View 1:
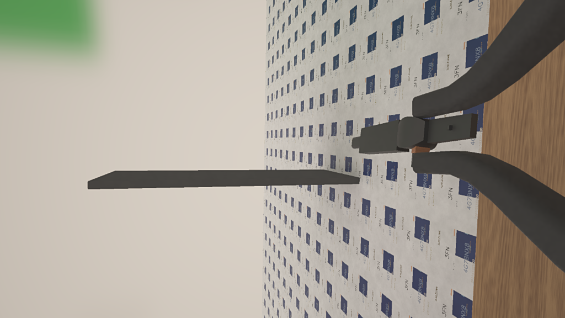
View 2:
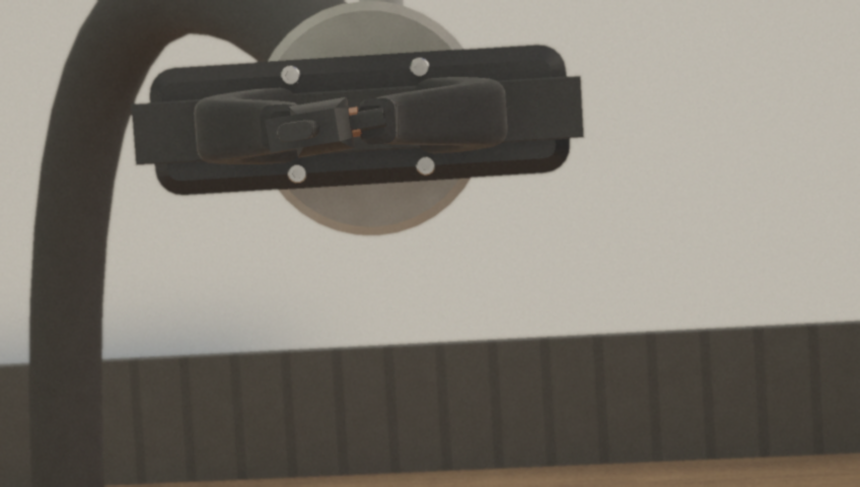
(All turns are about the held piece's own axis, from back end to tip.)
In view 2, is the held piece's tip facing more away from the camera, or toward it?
Toward
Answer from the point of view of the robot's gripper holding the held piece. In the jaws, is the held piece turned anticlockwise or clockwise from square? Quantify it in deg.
6° clockwise
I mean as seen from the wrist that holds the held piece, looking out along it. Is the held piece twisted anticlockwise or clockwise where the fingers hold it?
Clockwise
